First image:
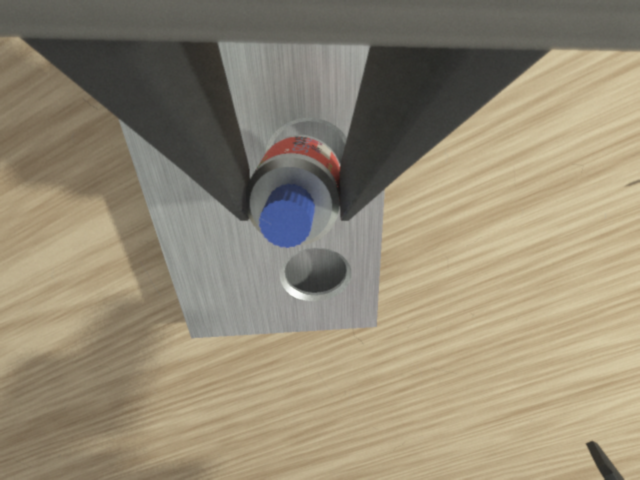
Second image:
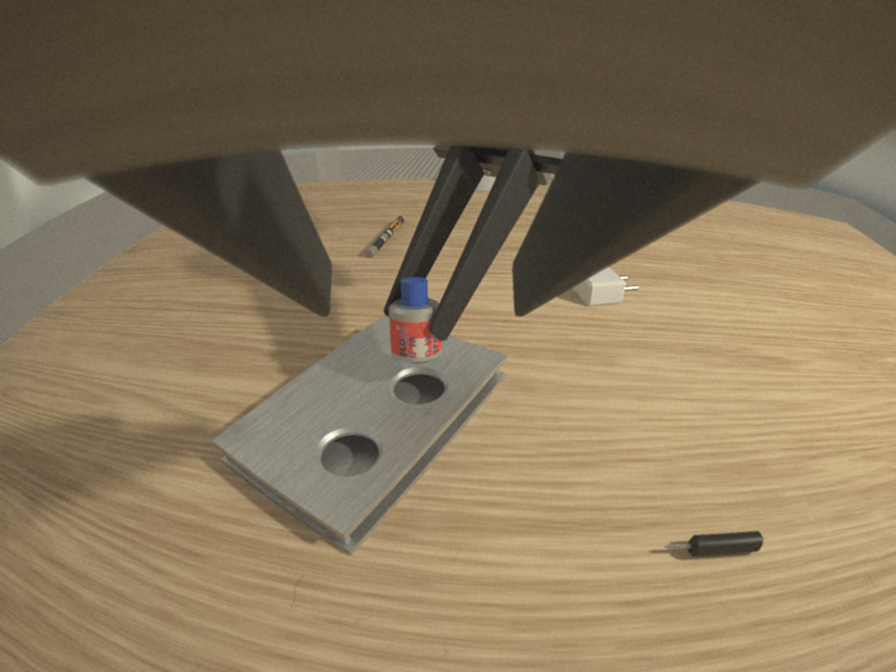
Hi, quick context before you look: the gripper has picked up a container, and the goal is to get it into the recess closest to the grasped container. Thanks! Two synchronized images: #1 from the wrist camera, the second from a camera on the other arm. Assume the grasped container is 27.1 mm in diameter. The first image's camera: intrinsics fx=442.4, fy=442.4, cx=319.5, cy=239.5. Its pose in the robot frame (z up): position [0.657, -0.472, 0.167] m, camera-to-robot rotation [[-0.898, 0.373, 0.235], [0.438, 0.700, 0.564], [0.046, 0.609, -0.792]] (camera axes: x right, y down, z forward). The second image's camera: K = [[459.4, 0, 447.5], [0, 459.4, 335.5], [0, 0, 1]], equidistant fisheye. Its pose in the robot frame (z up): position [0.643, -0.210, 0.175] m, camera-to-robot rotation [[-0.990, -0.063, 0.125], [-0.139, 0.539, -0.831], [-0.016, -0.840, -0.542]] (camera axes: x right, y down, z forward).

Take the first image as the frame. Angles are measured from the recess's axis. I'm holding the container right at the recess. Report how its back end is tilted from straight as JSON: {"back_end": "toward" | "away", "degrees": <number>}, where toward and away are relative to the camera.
{"back_end": "toward", "degrees": 11}
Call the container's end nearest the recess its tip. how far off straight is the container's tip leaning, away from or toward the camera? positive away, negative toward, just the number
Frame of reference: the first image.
+11°
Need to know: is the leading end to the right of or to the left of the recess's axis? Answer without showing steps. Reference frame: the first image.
Left
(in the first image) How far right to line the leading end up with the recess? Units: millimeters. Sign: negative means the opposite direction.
+2.9
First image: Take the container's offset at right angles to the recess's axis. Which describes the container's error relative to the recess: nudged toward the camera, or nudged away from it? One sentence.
It's nudged toward the camera.
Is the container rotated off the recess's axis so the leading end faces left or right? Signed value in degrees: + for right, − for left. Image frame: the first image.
+6
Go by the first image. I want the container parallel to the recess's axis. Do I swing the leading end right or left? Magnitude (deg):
Left, 6°
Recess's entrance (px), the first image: [308, 159]
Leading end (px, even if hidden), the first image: [301, 173]
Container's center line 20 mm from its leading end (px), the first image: [294, 194]
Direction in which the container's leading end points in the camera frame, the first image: [0.07, -0.46, 0.89]
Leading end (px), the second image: [416, 355]
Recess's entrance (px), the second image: [418, 384]
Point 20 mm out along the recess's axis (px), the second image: [416, 355]
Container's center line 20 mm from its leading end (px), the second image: [415, 319]
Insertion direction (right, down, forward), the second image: [0.02, 0.84, 0.54]
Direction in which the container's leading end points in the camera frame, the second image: [0.01, 0.94, 0.35]
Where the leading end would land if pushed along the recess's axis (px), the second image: [418, 379]
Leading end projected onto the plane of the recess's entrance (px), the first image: [300, 151]
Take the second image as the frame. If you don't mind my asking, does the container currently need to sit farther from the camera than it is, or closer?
closer
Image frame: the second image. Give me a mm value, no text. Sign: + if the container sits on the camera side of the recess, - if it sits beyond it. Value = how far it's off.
-4.6
